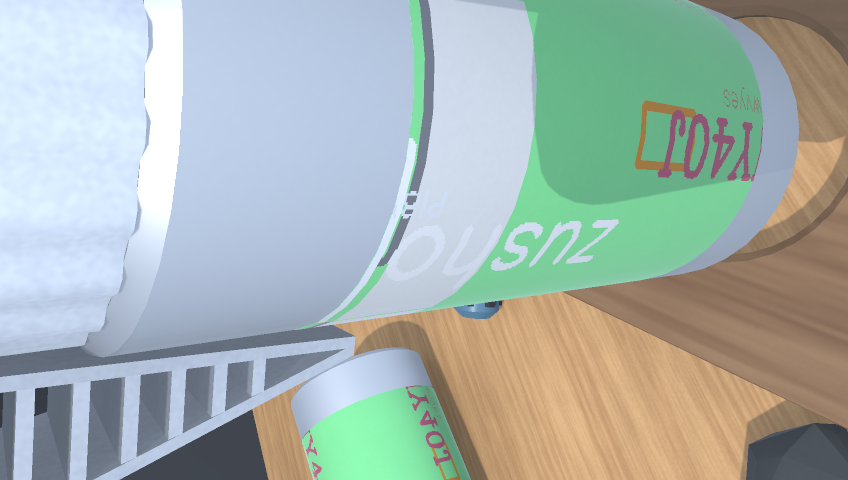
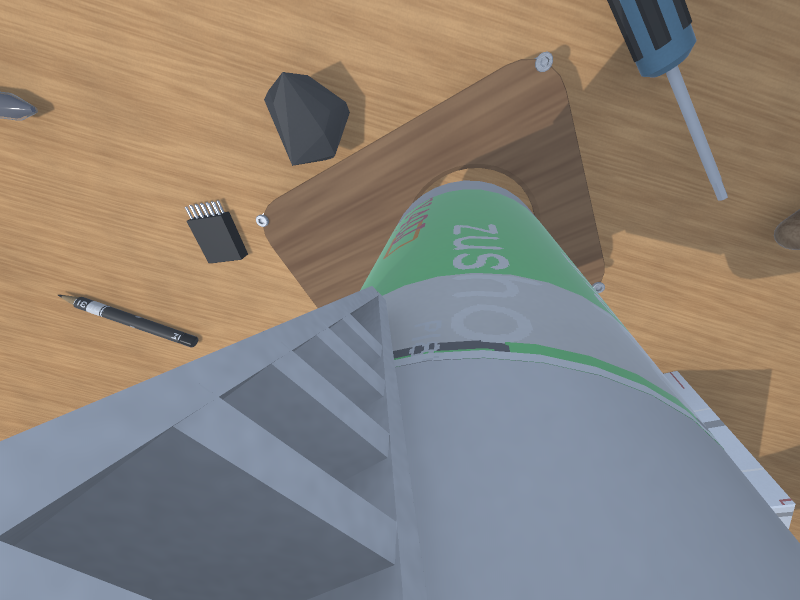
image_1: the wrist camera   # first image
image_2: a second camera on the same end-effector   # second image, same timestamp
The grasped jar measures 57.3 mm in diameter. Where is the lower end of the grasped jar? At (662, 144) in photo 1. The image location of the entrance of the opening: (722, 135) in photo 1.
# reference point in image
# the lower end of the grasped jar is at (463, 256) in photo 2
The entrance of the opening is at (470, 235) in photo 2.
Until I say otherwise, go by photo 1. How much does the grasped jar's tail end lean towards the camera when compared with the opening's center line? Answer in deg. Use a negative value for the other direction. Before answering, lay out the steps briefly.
Leading end at (662, 144)
50 mm back along its center line: (511, 129)
If it were straight, that would be at (509, 114)
The difference has a component of 4.8 px towards the camera
At about 4.26 px/mm, that's 4.8 / 4.26 = 1.1 mm
Its tail end leans asin(1.1 / 50) = 1° that way, so its leading end points away from the camera
So: 1

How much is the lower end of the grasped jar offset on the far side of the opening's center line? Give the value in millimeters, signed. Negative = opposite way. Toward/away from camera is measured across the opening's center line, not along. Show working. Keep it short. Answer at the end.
Photo 1: leading end at (662, 144), opening at (722, 135)
Photo 2: leading end at (463, 256), opening at (470, 235)
Let g be the gap along the axis, d the offset away from photo 1's camera, and s the offset downward in photo 1
s ≈ 5.0 mm
In photo 1 it looks 11.2 mm out along the axis: 0.45 g + 0.89 d - 0.03 s = 11.2
In photo 2 it looks -4.3 mm across the axis (right is positive): 0.99 d - 0.17 s = -4.3
Solving: g = 32.1 mm, d = -3.5 mm
So: -3.5

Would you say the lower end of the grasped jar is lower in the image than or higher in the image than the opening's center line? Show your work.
Leading end at (662, 144), opening at (722, 135)
Gap along the axis ≈ 32.1 mm
Pushed straight in, it lands at (729, 158)
Its miss has a component of 20.5 px down in the image
Scale that way ≈ 4.07 px/mm
Offset = 20.5 / 4.07 = 5.0 mm
So: Lower

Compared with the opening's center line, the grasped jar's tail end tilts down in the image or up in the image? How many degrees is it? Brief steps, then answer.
Leading end at (662, 144)
50 mm back along its center line: (511, 129)
If it were straight, that would be at (509, 114)
The difference has a component of 13.5 px down in the image
At about 5.93 px/mm, that's 13.5 / 5.93 = 2.3 mm
Its tail end leans asin(2.3 / 50) = 3° that way, so its leading end points up in the image
So: Down, 3°
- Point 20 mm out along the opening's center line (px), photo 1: (682, 126)
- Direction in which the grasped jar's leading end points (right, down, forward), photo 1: [0.75, -0.04, 0.66]
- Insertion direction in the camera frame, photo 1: [0.76, 0.01, 0.65]
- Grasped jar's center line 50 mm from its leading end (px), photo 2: (467, 329)
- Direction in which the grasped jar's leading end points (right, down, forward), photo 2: [0.13, -0.49, 0.86]
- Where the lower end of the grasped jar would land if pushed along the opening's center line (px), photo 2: (459, 229)

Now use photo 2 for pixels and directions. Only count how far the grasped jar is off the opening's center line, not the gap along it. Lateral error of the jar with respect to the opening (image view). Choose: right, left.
Left

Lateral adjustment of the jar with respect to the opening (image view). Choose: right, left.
Right

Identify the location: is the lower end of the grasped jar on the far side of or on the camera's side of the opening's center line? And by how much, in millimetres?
Camera's side, 4.2 mm

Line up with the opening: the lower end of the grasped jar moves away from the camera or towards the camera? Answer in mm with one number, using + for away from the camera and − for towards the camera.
4.2
